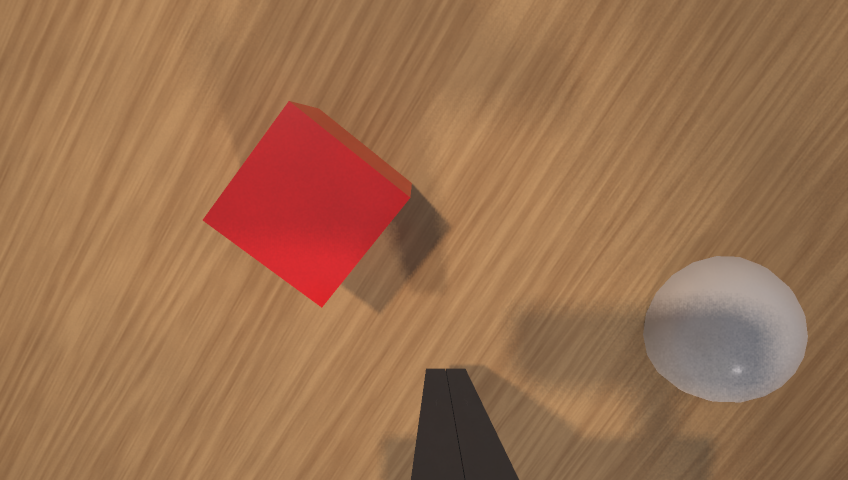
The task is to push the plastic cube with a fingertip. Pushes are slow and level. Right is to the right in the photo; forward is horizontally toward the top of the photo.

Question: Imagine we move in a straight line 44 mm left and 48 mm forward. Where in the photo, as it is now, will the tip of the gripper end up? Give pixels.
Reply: (307, 234)

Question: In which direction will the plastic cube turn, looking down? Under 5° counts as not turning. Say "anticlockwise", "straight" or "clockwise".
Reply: clockwise

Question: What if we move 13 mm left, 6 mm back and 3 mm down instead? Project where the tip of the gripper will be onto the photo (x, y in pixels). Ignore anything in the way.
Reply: (407, 387)

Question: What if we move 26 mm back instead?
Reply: (444, 444)

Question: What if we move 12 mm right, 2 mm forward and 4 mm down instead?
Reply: (479, 364)

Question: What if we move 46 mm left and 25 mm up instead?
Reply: (290, 418)

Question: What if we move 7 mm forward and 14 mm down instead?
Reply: (443, 339)
